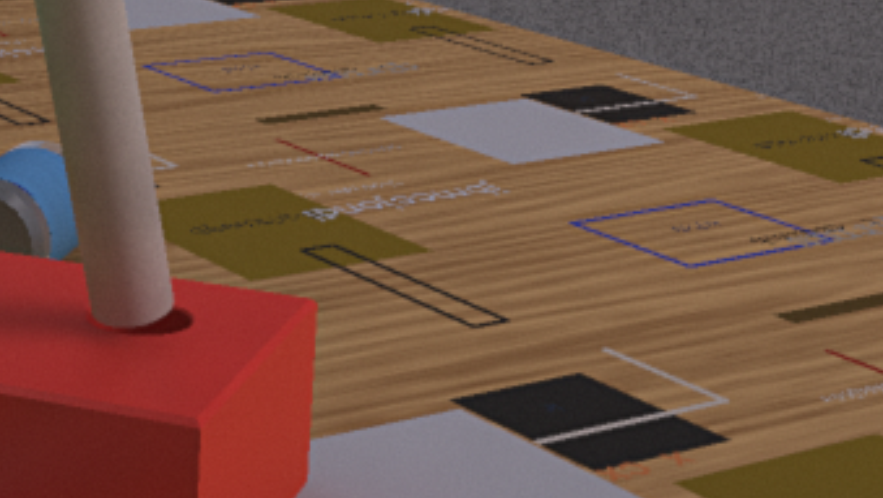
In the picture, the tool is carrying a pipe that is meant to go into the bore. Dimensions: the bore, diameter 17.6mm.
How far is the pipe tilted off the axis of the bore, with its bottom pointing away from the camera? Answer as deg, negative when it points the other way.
11.6
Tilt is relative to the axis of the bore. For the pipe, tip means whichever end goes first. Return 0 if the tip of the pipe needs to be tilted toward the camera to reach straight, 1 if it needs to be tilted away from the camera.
0
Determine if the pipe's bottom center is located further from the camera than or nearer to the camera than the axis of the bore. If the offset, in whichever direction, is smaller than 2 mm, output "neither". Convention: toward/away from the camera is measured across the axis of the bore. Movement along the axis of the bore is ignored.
nearer
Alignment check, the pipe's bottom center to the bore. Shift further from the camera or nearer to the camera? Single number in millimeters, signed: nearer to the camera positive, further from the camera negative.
-6.1
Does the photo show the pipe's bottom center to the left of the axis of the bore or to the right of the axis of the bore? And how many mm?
left, 1.2 mm
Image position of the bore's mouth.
(139, 316)
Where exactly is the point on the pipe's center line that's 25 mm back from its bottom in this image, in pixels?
(109, 172)
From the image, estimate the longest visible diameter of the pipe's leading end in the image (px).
83 px
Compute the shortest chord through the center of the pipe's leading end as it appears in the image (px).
41 px
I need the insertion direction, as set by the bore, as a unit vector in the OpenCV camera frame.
[-0.02, 0.98, 0.22]
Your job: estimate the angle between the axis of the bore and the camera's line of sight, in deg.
71.1 degrees
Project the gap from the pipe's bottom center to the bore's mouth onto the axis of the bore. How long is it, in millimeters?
4.0 mm
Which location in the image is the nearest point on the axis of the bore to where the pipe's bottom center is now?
(140, 294)
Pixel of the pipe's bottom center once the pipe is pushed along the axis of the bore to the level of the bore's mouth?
(131, 328)
